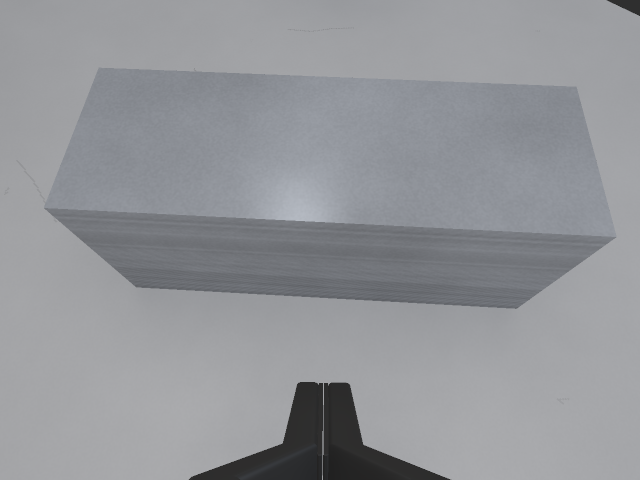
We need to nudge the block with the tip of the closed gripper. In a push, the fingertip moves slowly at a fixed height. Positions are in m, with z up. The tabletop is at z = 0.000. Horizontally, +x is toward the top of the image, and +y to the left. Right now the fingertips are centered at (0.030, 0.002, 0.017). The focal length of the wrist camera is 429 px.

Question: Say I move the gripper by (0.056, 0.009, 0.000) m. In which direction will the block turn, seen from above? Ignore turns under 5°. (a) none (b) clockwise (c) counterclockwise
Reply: b
